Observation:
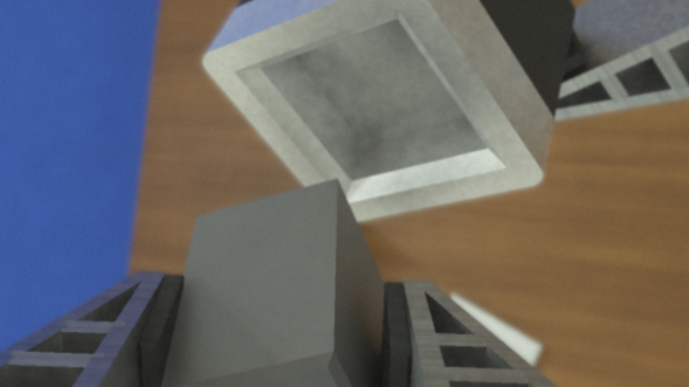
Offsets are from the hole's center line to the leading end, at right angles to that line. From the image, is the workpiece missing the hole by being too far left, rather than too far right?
Yes

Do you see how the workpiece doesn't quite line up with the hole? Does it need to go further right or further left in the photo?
It needs to go further right.

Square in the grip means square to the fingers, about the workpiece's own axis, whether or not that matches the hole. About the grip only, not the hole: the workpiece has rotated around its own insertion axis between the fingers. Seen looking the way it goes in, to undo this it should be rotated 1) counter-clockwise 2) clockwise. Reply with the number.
2

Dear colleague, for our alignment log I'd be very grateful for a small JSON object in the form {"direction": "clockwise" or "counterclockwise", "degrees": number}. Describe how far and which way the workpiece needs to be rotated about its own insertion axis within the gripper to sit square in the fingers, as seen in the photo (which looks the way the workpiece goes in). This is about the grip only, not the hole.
{"direction": "clockwise", "degrees": 21}

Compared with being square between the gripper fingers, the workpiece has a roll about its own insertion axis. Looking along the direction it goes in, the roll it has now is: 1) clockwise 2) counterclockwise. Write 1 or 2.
2

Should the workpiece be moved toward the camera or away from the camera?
toward the camera

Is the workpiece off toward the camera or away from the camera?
away from the camera

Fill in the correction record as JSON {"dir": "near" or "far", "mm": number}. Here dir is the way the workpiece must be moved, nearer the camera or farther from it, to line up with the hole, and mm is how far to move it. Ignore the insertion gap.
{"dir": "near", "mm": 18.4}

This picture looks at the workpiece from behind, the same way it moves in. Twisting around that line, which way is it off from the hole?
Clockwise.

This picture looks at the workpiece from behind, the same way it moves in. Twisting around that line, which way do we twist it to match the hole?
Counterclockwise.

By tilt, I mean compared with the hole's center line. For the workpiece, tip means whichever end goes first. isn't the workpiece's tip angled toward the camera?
no

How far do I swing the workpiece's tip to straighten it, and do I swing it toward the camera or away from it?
15°, toward the camera

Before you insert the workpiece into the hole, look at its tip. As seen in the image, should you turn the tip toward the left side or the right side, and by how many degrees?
The right side, 13 degrees

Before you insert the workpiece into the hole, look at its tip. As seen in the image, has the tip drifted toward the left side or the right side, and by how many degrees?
The left side, 13 degrees

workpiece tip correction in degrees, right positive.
13
